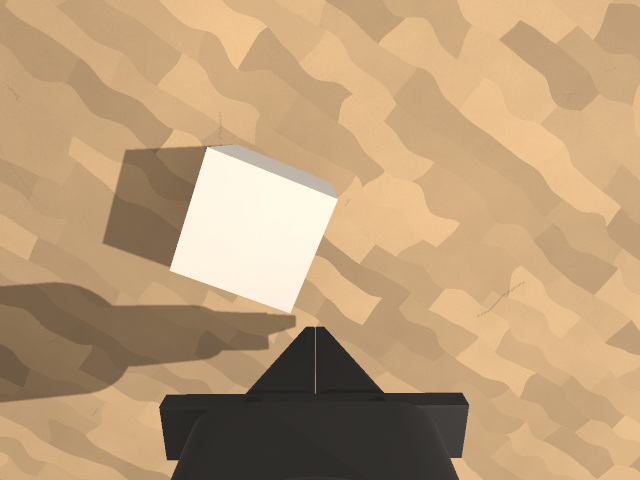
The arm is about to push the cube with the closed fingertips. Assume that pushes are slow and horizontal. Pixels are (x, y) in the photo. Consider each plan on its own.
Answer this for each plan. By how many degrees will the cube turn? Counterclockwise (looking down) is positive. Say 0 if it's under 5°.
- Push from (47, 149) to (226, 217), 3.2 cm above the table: 0
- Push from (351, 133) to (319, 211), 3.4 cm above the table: -15
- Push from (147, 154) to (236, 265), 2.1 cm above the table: 41
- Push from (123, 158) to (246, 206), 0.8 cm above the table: 0
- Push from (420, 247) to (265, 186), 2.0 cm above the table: 45
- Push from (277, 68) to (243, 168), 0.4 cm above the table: 23
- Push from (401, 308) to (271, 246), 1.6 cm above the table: -32
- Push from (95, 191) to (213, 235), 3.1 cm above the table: 16
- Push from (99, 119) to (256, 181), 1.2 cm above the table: -37
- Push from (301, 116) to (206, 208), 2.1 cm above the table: 45
